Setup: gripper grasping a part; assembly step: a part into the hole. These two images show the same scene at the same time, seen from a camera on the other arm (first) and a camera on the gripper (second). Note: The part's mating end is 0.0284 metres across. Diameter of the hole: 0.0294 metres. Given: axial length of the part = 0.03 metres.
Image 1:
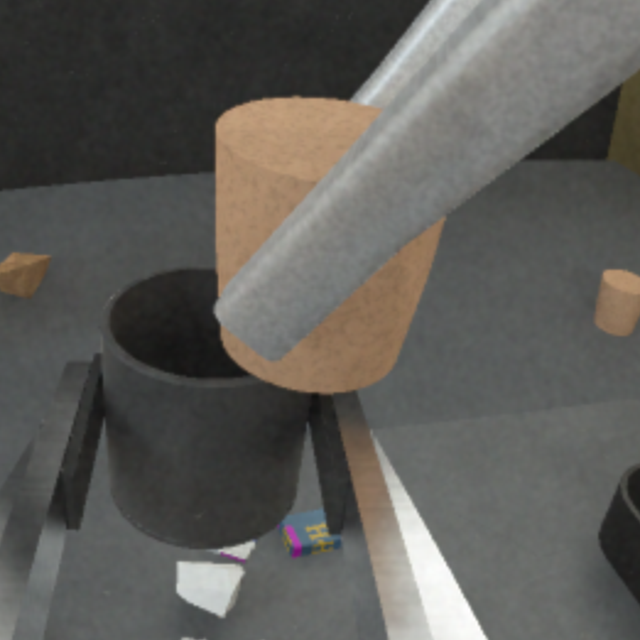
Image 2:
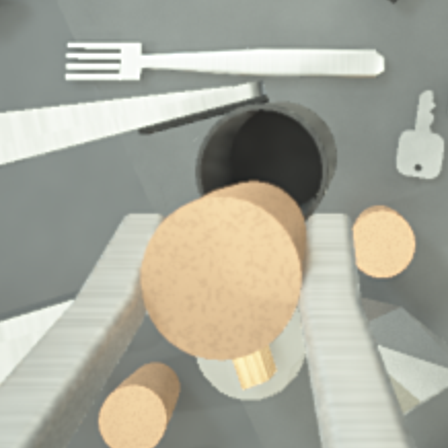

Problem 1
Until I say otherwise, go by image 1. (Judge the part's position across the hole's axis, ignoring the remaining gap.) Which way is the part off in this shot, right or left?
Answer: It's off to the right.
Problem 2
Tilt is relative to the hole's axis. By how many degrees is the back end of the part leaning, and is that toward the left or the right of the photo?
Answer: 1.7°, toward the right.
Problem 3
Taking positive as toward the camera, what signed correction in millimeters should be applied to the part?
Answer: -4 mm
